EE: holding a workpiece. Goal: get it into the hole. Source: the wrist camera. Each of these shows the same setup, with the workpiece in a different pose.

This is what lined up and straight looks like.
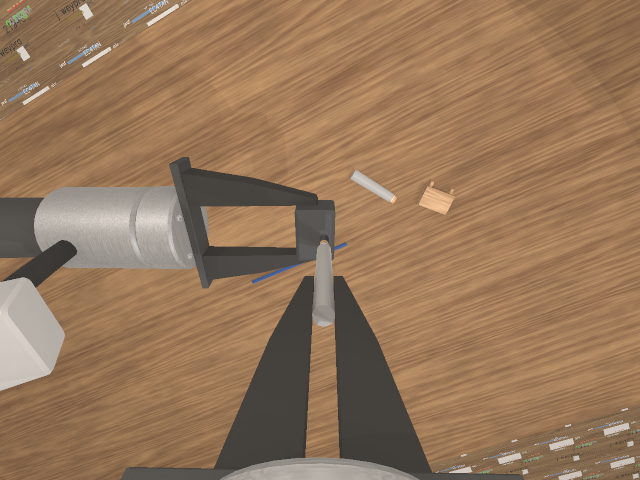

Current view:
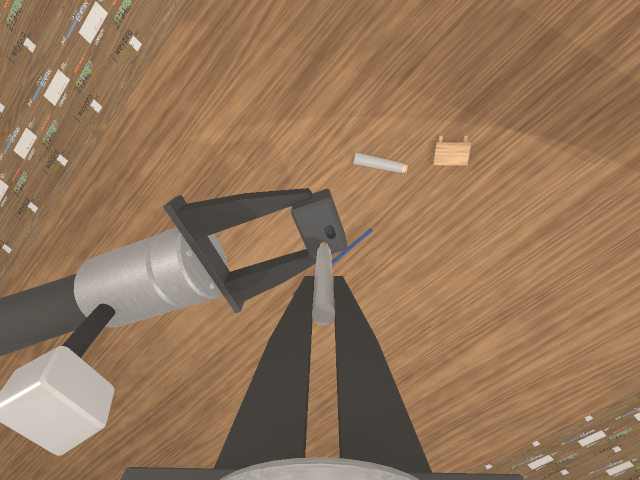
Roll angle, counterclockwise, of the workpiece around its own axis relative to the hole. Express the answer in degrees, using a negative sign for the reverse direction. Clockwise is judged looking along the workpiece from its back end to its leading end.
-20
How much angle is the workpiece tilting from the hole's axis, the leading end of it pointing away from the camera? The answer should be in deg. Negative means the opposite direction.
2
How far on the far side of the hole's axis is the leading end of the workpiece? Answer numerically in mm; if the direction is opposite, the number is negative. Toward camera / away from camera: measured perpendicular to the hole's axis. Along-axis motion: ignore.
13
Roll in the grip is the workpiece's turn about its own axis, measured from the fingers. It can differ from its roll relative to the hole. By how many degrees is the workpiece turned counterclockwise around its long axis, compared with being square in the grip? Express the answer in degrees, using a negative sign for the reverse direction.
0

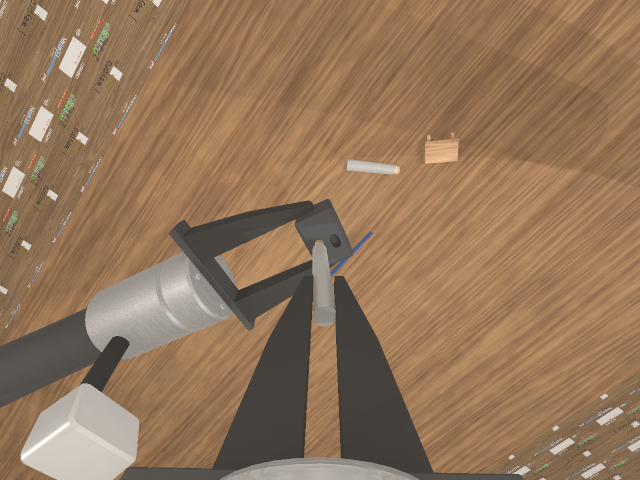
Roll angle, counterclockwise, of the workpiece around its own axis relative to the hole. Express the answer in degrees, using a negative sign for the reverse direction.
-25
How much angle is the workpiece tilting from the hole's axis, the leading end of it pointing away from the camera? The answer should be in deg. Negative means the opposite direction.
-2
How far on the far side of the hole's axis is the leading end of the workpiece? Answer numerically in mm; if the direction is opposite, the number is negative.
1
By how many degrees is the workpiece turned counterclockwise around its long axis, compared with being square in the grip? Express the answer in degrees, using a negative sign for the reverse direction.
0
